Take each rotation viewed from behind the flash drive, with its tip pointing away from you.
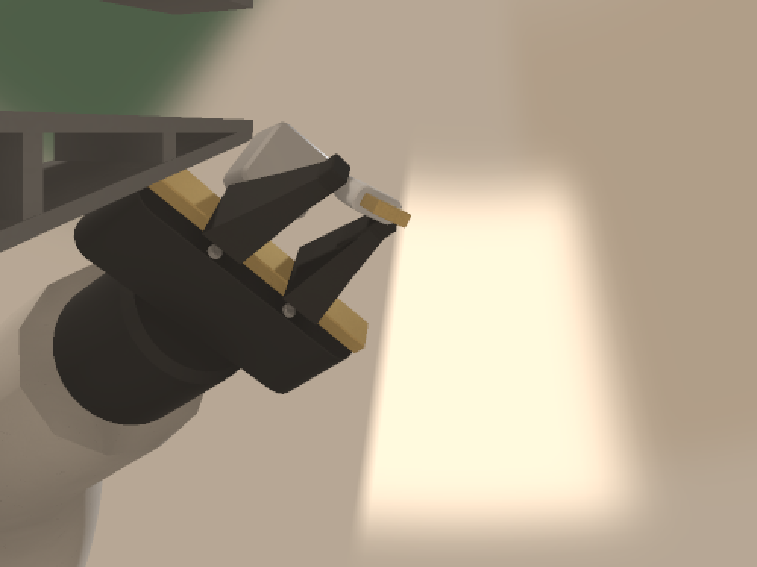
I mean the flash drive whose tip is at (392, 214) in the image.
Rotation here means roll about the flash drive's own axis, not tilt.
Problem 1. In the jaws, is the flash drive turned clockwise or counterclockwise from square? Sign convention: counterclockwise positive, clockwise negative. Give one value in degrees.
-17
